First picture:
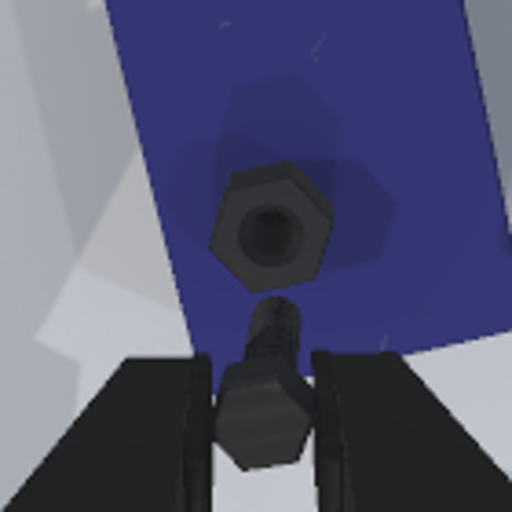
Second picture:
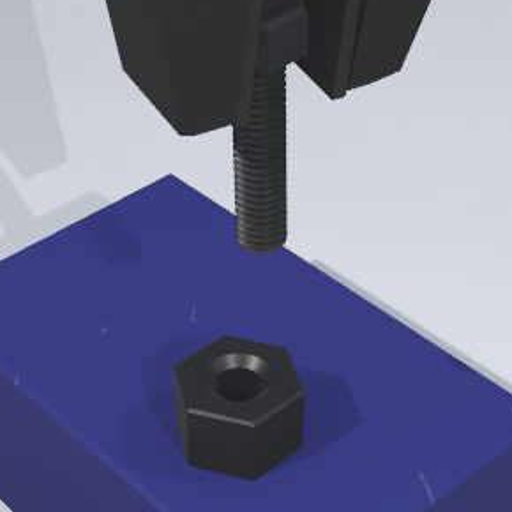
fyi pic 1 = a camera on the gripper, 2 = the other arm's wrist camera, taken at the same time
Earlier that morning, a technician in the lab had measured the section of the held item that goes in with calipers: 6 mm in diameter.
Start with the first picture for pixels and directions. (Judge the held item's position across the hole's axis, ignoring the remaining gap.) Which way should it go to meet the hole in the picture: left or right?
Left
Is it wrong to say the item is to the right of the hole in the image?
No
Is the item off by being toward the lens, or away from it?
Away from the lens, 3.5 mm.
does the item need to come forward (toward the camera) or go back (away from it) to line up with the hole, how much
forward, 3.5 mm
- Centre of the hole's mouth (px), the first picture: (271, 235)
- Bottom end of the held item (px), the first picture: (276, 318)
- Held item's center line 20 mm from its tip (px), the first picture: (267, 382)
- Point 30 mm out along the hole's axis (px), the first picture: (266, 305)
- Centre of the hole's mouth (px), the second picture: (238, 377)
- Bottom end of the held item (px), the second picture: (261, 238)
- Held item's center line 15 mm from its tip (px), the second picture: (259, 130)
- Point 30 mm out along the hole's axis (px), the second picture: (238, 185)
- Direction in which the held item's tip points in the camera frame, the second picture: [0.04, 0.75, 0.66]
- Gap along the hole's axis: 24.3 mm
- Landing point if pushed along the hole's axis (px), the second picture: (259, 391)
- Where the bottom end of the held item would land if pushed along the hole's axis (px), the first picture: (279, 261)
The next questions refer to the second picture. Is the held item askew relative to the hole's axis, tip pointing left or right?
Right
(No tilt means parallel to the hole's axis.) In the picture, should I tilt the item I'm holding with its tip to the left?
Yes
